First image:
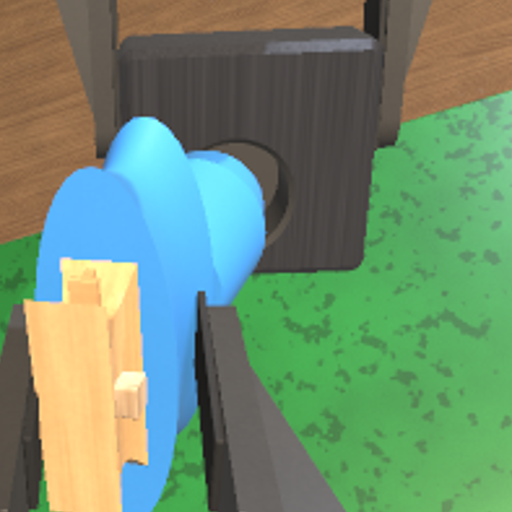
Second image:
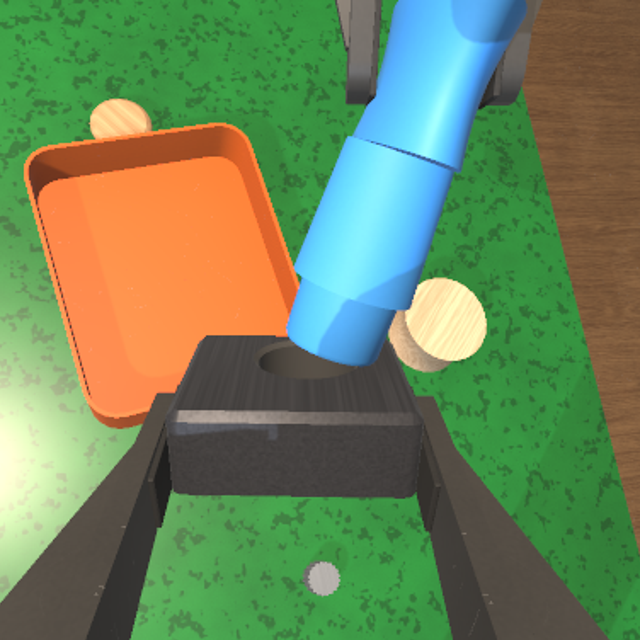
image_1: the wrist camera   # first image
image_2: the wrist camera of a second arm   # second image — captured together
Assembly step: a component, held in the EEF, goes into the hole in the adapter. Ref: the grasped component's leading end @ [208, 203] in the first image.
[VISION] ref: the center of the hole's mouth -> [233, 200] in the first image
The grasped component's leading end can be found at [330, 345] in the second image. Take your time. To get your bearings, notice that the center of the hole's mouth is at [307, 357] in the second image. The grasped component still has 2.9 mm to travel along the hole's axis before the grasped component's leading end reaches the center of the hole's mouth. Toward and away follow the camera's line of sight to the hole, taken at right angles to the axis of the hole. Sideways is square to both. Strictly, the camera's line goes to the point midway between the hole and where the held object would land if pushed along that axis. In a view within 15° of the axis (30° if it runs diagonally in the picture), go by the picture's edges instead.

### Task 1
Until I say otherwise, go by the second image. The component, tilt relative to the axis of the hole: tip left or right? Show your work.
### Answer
Tip at [330, 345]
50 mm back along its center line: [430, 73]
If it were straight, that would be at [342, 56]
The difference has a component of 90.2 px right
At about 6.12 px/mm, that's 90.2 / 6.12 = 14.7 mm
Its rear end leans asin(14.7 / 50) = 17° that way, so its tip points left
=> Left
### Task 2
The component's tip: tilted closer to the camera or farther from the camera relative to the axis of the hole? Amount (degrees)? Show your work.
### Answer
If it were straight, the component would be seen about 70° from end-on
It's seen about 73° from end-on
Its rear end leans 73 - 70 = 3° farther from the camera, so its tip points closer to the camera
=> 3° closer
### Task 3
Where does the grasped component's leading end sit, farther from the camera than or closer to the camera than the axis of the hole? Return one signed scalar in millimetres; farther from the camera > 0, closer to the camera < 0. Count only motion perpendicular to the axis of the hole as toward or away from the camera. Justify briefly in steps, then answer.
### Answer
The second image: tip at [330, 345], hole at [307, 357]
The first image: tip at [208, 203], hole at [233, 200]
Let g be the gap along the axis, d the offset away from the second image's camera, and s the offset to the right in the second image
s ≈ 4.7 mm
In the second image it looks 2.5 mm out along the axis: 0.93 g + 0.36 d - 0.01 s = 2.5
In the first image it looks -1.1 mm out along the axis: 0.33 g + 0.87 d - 0.37 s = -1.1
Solving: g = 2.9 mm, d = -0.4 mm
=> -0.4
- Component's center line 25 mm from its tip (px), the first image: [173, 259]
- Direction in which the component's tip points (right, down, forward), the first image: [0.31, -0.47, 0.83]
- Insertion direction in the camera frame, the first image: [0.02, -0.46, 0.89]
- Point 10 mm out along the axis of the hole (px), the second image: [308, 310]
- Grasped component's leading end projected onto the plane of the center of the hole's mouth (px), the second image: [329, 358]
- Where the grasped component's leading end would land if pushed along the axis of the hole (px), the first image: [206, 198]
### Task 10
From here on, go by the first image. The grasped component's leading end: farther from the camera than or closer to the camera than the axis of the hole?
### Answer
Closer
